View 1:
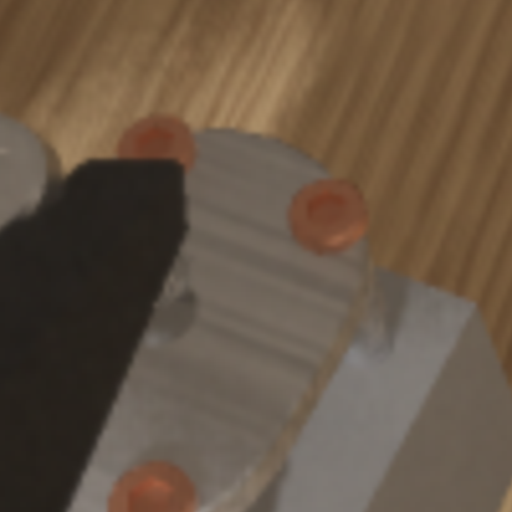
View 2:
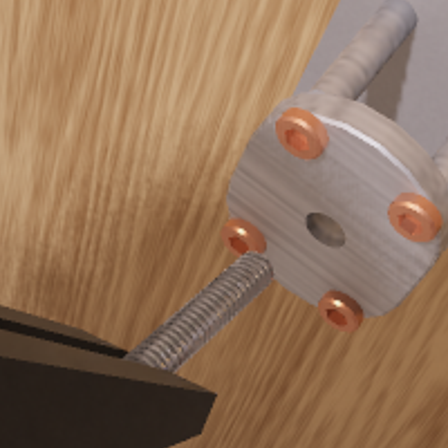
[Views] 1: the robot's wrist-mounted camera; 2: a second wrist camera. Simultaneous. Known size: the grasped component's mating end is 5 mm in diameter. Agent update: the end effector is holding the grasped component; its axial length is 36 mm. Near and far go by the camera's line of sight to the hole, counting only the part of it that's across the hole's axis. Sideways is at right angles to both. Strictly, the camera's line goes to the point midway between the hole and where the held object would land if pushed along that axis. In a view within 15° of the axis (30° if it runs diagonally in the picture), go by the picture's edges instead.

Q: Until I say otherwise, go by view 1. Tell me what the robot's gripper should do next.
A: Swing the grasped component's back end 11° right and 16° away from the camera, pivoting on its tip. Shift the grasped component 1.2 mm left and 3.7 mm away from the camera. Then slide it straight in.

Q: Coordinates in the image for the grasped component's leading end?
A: (161, 273)

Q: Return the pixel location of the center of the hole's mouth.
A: (160, 311)

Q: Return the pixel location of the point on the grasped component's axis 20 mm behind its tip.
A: (70, 226)

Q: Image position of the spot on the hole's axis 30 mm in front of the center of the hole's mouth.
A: (62, 108)

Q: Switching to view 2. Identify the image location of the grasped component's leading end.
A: (257, 268)

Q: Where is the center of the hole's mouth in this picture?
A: (325, 230)

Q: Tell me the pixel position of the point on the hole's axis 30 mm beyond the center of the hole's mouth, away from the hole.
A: (193, 404)

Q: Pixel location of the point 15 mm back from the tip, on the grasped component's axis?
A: (190, 328)

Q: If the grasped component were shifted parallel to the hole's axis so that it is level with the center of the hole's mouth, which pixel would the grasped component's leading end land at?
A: (304, 207)

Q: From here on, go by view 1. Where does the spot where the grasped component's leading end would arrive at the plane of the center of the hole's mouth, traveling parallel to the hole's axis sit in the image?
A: (192, 340)

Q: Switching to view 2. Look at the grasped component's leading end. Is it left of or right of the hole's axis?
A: left

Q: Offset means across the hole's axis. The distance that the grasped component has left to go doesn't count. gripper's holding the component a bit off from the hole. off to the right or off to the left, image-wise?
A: to the left
